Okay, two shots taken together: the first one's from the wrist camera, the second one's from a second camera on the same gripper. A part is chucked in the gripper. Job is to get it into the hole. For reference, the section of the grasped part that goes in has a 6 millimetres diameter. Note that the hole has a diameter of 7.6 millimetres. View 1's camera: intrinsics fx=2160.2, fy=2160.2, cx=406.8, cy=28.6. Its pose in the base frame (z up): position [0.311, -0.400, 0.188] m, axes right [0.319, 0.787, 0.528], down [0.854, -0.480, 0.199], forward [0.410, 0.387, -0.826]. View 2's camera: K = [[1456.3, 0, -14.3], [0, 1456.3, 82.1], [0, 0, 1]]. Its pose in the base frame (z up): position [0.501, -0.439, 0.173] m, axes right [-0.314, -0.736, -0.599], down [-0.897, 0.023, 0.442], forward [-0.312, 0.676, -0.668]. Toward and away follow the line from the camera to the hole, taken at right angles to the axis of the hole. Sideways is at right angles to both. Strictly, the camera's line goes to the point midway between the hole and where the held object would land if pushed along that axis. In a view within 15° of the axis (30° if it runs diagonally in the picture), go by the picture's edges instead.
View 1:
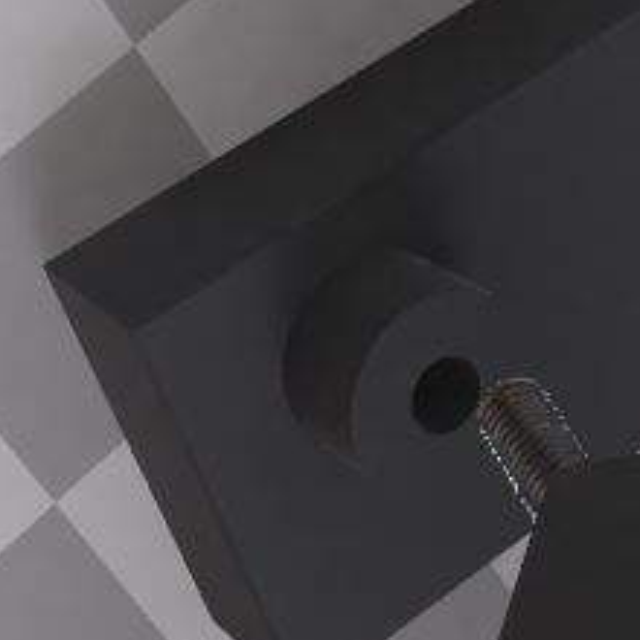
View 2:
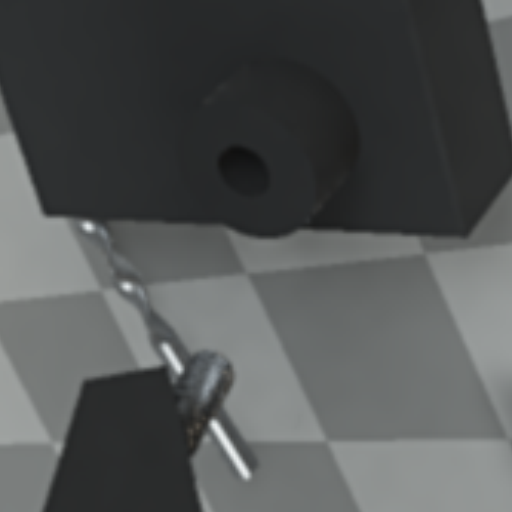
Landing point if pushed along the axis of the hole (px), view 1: (352, 310)
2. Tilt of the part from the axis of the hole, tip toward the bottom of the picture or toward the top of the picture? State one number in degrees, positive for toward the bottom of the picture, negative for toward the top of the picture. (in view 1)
-18
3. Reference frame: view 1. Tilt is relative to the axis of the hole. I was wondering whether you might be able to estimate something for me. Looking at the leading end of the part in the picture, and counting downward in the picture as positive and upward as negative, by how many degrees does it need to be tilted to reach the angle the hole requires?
+18°
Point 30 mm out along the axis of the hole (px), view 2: (118, 297)
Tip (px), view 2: (210, 371)
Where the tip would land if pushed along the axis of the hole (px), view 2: (305, 262)
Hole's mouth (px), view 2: (243, 171)
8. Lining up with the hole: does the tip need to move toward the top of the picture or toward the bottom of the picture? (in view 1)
Down
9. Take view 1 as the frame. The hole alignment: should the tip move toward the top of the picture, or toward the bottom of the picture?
Down
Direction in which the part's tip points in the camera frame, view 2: [0.40, -0.29, 0.87]
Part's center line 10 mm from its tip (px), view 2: (187, 413)
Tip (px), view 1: (510, 406)
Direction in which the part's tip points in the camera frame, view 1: [-0.32, -0.44, 0.84]
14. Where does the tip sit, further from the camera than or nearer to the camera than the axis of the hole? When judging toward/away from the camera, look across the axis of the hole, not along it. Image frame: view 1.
Nearer
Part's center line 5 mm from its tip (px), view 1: (533, 444)
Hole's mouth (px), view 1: (446, 395)
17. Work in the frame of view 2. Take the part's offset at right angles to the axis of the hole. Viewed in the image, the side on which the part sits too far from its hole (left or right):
Right
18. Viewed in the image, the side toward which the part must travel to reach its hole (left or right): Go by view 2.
Left
